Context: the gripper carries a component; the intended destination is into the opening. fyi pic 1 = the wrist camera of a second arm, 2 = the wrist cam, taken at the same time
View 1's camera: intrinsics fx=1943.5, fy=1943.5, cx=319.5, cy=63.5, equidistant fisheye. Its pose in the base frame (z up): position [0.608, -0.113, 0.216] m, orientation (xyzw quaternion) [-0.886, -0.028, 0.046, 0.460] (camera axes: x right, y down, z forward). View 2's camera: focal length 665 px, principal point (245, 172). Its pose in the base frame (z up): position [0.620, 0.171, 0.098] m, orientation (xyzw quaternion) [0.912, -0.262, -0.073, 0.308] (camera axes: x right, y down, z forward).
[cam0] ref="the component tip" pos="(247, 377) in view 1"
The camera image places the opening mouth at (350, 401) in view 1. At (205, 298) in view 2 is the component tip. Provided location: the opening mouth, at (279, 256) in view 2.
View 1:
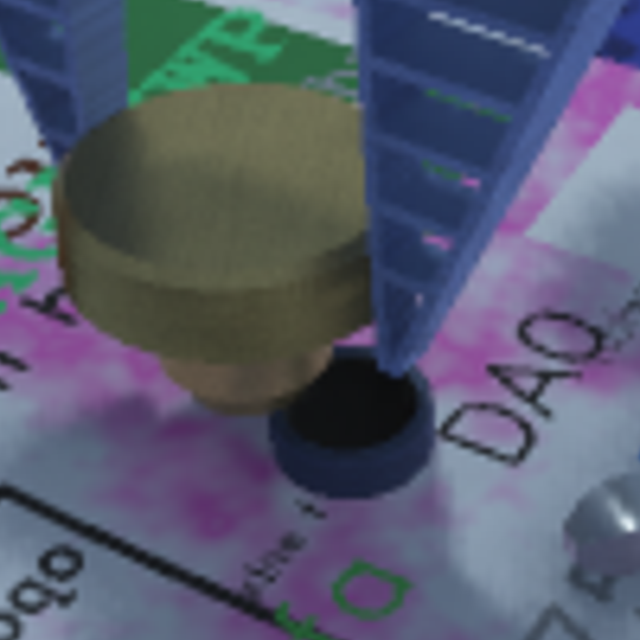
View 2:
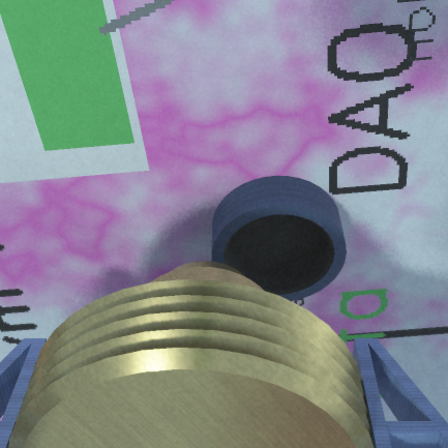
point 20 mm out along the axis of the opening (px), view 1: (343, 303)
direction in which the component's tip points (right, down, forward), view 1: [0.03, 0.86, 0.51]
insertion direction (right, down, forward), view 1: [0.05, 0.82, 0.57]
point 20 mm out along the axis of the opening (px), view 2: (287, 343)
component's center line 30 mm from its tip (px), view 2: (195, 438)
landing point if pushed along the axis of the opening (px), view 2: (206, 285)
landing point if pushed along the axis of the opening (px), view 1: (249, 393)
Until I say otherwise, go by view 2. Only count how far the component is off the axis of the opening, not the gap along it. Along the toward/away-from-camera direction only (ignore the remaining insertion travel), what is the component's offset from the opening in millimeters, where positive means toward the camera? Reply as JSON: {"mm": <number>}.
{"mm": -7}
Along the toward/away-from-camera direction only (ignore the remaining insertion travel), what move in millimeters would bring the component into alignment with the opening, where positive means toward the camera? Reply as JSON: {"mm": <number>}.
{"mm": 7}
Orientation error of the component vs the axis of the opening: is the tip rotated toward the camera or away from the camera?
away
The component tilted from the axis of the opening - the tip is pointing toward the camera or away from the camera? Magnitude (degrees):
away, 4.5°
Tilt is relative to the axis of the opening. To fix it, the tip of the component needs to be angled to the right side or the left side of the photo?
It needs to be angled to the left side.
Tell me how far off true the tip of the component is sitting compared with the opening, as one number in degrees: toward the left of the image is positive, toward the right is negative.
-1.5°
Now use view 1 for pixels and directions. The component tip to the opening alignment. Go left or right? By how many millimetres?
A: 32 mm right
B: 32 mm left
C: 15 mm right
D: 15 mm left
C
